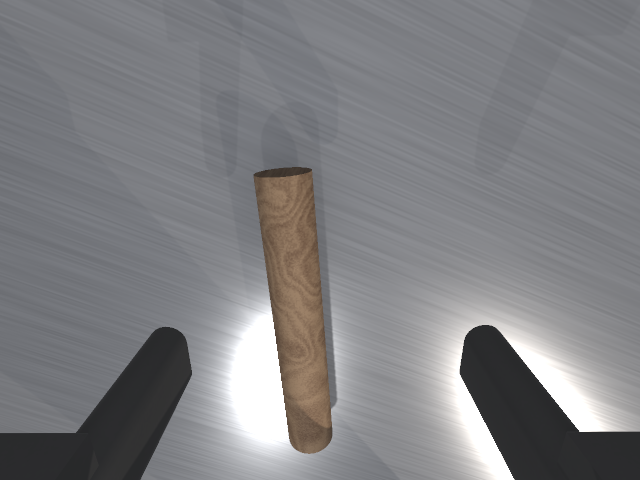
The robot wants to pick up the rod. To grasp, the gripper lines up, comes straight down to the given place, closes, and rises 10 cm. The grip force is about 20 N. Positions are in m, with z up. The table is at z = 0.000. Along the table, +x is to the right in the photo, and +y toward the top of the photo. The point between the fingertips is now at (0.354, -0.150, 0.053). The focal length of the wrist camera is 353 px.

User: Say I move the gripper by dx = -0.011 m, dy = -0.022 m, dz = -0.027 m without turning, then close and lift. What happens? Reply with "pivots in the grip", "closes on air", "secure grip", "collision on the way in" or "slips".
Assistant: closes on air

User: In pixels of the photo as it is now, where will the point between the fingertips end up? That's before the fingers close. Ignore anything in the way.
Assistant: (297, 357)
